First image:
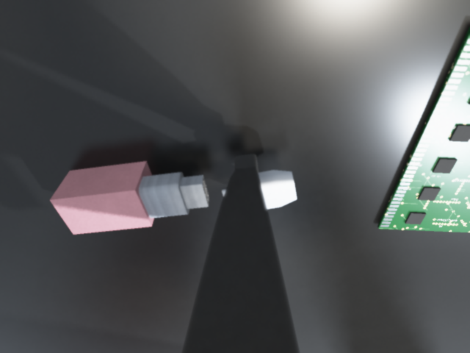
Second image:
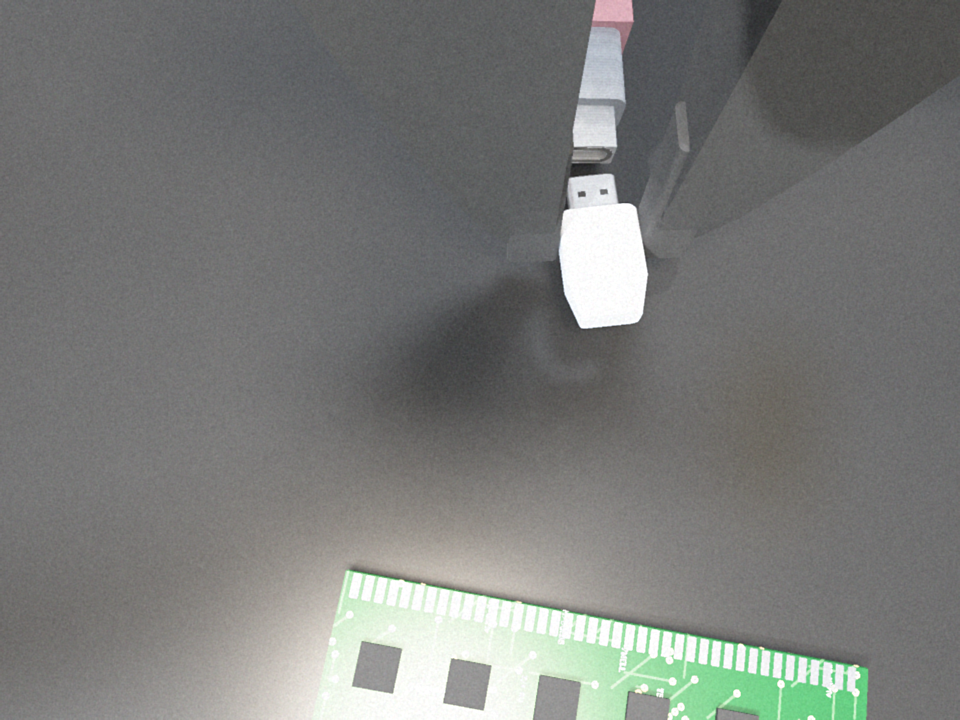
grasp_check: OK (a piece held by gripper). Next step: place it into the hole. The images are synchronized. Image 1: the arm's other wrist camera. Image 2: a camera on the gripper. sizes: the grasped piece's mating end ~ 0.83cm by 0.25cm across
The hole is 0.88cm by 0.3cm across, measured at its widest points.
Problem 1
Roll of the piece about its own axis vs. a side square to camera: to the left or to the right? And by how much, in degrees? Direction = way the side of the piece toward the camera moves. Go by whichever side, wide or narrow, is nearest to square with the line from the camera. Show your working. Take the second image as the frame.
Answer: Across its tip, its midline runs from (564, 181) to (613, 176)
Square to the camera, that would run from (564, 183) to (613, 173)
So it's rolled about 10° to the right
Answer: 10 degrees right
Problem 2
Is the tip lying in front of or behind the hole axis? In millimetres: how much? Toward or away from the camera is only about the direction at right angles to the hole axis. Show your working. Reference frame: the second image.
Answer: The second image: tip at (589, 178), hole at (581, 154)
The first image: tip at (224, 197), hole at (205, 191)
Let g be the gap along the axis, d the offset away from the second image's camera, and s the offset to the right in the second image
s ≈ 1.0 mm
In the second image it looks 4.0 mm out along the axis: 0.86 g + 0.51 d = 4.0
In the first image it looks 3.0 mm across the axis (down is positive): -0.79 d - 0.61 s = 3.0
Solving: g = 7.4 mm, d = -4.6 mm
Answer: 4.6 mm in front
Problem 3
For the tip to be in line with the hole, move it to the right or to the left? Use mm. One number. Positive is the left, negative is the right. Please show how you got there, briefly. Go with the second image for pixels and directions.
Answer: Tip at (589, 178), hole at (581, 154)
Gap along the axis ≈ 7.4 mm
Pushed straight in, it lands at (586, 139)
Its miss has a component of 5.8 px to the right
Scale that way ≈ 5.87 px/mm
Offset = 5.8 / 5.87 = 1.0 mm
Answer: 1.0
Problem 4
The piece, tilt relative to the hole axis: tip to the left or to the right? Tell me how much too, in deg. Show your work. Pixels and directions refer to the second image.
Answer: Tip at (589, 178)
20 mm back along its center line: (606, 290)
If it were straight, that would be at (596, 291)
The difference has a component of 10.2 px to the right
At about 6.34 px/mm, that's 10.2 / 6.34 = 1.6 mm
Its tail end leans asin(1.6 / 20) = 5° that way, so its tip points to the left
Answer: 5 degrees left
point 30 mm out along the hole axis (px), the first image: (286, 182)
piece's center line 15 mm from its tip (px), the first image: (265, 190)
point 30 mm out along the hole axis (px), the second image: (591, 316)
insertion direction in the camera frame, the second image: [-0.02, -0.97, 0.26]
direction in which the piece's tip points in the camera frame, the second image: [-0.10, -0.96, 0.26]
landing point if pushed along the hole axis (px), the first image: (204, 199)
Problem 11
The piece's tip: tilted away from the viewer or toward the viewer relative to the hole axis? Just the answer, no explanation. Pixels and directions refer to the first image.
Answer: away
